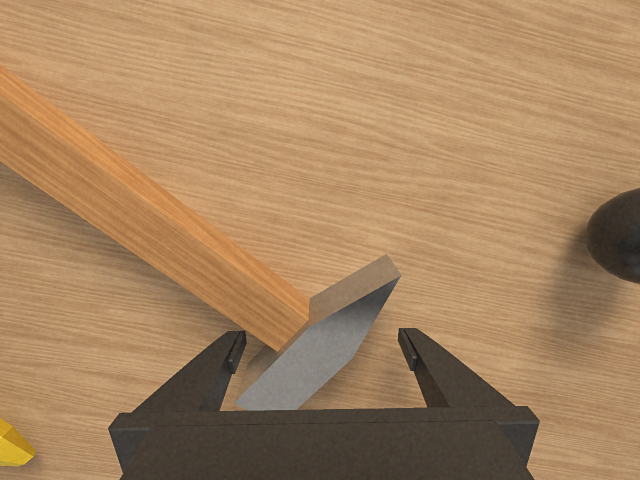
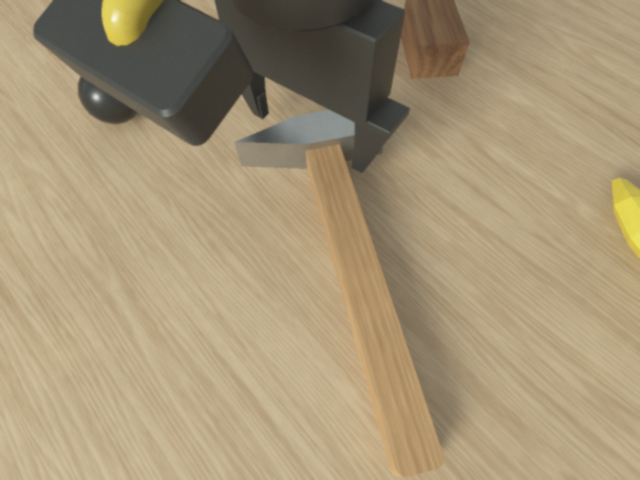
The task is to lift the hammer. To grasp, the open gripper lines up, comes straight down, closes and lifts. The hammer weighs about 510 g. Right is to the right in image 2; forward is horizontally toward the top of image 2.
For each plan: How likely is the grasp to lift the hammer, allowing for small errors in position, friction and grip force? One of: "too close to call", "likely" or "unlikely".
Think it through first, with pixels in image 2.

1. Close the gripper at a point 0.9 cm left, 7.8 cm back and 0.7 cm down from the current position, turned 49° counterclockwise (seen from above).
Open fingertips: (233, 254) and (351, 227)
Their height above the table: 0.9 cm
Way in: a finger hits the hammer at (351, 214).
Answer: unlikely
